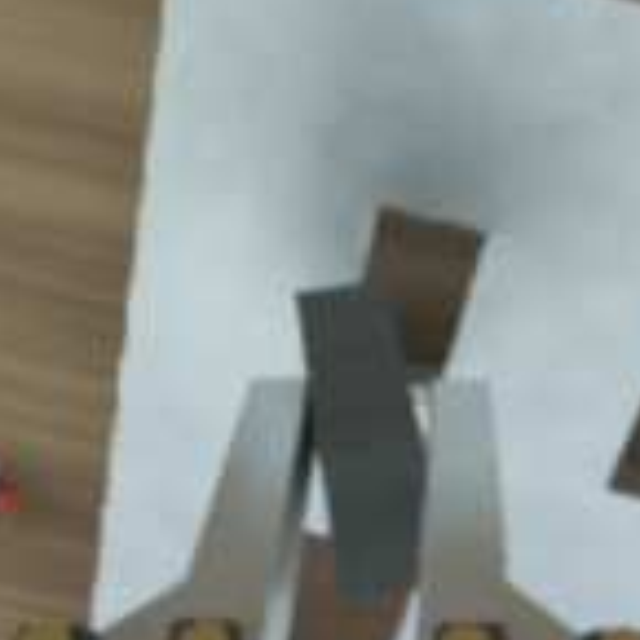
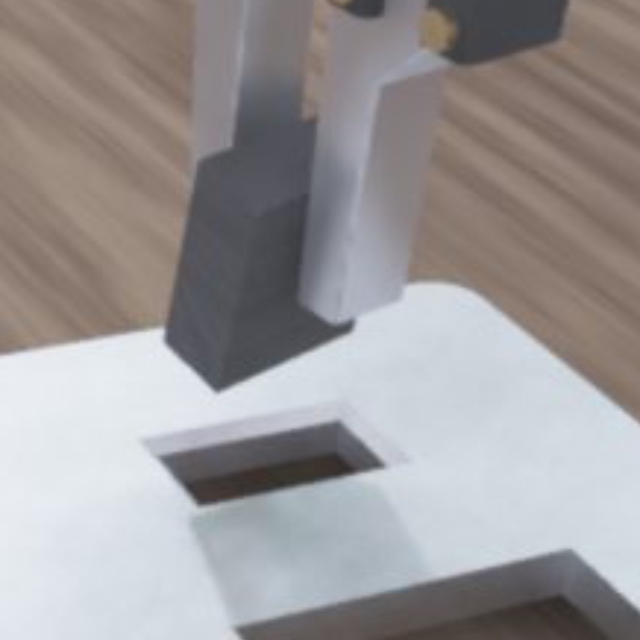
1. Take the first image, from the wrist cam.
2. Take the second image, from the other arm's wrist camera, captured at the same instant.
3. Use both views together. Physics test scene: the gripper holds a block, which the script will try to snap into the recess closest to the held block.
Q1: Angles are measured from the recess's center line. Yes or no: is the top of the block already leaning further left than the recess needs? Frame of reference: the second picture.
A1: no

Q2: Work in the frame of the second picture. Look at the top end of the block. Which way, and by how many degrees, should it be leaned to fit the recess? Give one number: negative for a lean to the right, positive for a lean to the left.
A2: +8°

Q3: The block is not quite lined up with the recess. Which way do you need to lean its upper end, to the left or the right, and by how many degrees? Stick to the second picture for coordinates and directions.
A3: To the left, 8°

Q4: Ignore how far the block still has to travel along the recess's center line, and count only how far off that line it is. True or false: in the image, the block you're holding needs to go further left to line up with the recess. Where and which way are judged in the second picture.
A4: False

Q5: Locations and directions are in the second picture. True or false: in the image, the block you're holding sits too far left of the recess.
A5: True

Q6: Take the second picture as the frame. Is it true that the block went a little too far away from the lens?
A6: Yes

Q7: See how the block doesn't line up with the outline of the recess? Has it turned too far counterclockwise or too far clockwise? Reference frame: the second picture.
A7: counterclockwise

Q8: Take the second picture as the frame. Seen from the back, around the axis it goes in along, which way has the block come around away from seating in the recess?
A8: Counterclockwise

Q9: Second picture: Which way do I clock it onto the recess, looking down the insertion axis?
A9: Clockwise

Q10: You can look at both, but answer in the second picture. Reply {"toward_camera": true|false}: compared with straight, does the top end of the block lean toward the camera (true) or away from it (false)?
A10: {"toward_camera": true}

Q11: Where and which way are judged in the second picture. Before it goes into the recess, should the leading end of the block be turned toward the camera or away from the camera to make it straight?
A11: toward

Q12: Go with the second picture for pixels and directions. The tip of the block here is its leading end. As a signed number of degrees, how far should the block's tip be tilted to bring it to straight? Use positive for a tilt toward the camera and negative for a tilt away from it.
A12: +14°
